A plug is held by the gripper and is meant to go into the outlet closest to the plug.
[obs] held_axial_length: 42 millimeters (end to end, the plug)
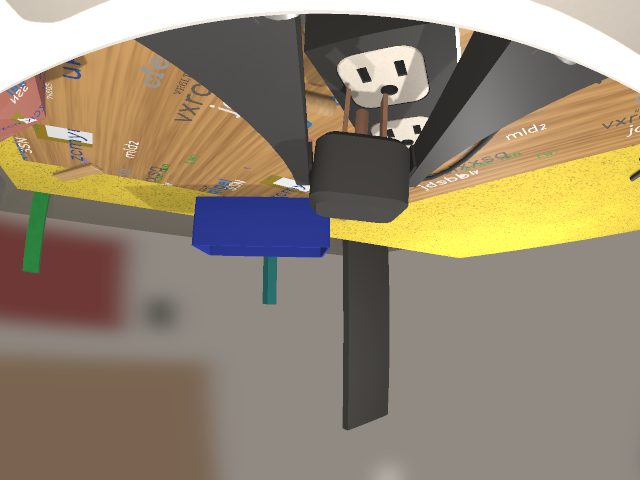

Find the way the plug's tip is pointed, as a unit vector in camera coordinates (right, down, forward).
[0.11, -0.98, 0.14]

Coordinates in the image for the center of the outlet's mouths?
[385, 80]

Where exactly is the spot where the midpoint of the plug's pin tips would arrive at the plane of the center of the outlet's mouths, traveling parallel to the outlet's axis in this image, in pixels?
[363, 94]

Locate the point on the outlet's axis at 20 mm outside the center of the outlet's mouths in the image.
[391, 127]

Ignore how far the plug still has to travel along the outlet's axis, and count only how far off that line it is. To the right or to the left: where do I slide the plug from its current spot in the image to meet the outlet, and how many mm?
To the right, 8 mm

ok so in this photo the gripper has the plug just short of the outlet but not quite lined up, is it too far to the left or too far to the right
too far to the left

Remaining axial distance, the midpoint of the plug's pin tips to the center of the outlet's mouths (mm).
4 mm

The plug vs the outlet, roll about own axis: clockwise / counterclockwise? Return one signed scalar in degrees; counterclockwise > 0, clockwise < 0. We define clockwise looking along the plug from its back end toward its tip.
-23

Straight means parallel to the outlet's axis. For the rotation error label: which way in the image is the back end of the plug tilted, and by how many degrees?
Left, 7°

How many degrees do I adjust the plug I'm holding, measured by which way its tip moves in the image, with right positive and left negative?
-7°

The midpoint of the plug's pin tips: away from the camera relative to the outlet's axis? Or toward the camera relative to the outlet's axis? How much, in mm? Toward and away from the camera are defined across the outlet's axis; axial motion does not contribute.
Away, 7 mm

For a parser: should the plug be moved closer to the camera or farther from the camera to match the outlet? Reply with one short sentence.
It should be moved closer to the camera.

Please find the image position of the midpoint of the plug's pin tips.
[364, 103]
